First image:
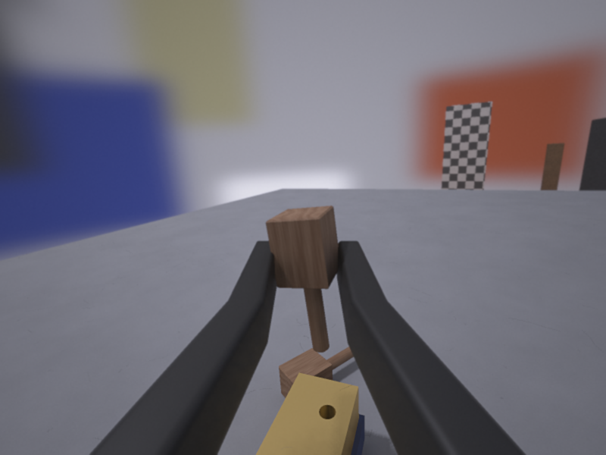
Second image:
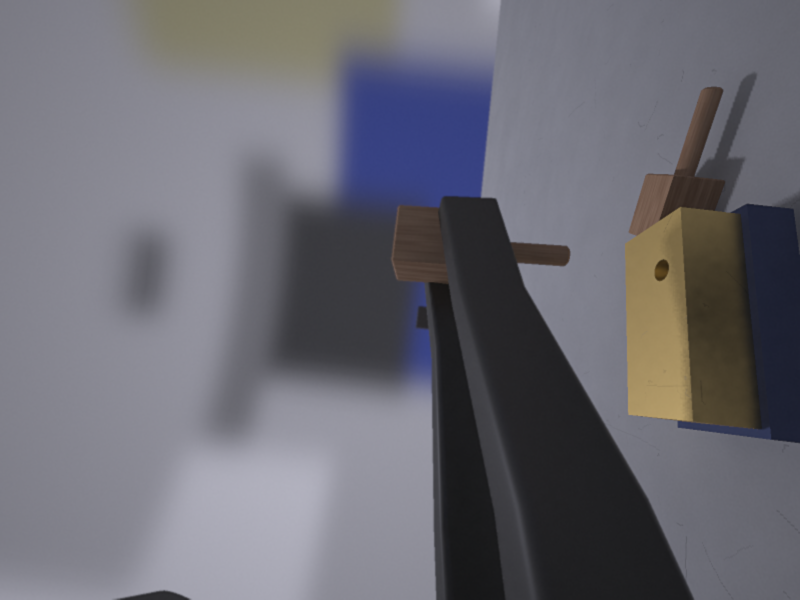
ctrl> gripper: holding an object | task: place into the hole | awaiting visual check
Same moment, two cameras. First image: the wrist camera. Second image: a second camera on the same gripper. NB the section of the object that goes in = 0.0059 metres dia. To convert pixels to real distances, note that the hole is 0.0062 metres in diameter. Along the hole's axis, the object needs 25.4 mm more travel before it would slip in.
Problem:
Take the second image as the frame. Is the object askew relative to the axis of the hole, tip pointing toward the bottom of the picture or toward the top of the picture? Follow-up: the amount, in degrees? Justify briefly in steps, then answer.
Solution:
Tip at (567, 256)
30 mm back along its center line: (461, 248)
If it were straight, that would be at (462, 244)
The difference has a component of 4.9 px toward the bottom of the picture
At about 3.51 px/mm, that's 4.9 / 3.51 = 1.4 mm
Its back end leans asin(1.4 / 30) = 3° that way, so its tip points toward the top of the picture
Answer: Up, 3°
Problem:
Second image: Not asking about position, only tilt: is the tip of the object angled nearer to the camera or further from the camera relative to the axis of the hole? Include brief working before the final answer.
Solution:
If it were straight, the object would be seen about 69° from end-on
It's seen about 73° from end-on
Its back end leans 73 - 69 = 4° further from the camera, so its tip points nearer to the camera
Answer: Nearer
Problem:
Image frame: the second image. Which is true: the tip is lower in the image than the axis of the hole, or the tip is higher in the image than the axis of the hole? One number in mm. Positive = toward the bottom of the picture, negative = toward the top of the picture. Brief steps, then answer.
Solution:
Tip at (567, 256), hole at (661, 270)
Gap along the axis ≈ 25.4 mm
Pushed straight in, it lands at (657, 266)
Its miss has a component of 3.2 px toward the top of the picture
Scale that way ≈ 3.63 px/mm
Offset = 3.2 / 3.63 = 0.9 mm
Answer: -0.9
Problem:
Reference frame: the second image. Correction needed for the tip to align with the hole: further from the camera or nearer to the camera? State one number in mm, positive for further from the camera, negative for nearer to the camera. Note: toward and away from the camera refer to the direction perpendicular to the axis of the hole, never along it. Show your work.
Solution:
The second image: tip at (567, 256), hole at (661, 270)
The first image: tip at (321, 348), hole at (327, 411)
Let g be the gap along the axis, d the offset away from the second image's camera, and s the offset downward in the second image
s ≈ -0.9 mm
In the second image it looks 22.6 mm out along the axis: 0.85 g + 0.53 d = 22.6
In the first image it looks -1.0 mm across the axis (right is positive): -0.75 d - 0.66 s = -1.0
Solving: g = 25.3 mm, d = 2.1 mm
Answer: -2.1
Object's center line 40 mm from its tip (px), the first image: (305, 239)
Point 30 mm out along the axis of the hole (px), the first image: (323, 340)
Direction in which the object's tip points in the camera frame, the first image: [0.14, 0.96, 0.24]
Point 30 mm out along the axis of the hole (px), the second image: (553, 257)
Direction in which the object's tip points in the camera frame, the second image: [0.99, 0.08, -0.09]
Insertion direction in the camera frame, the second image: [0.99, 0.12, -0.01]
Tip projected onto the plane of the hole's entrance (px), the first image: (324, 407)
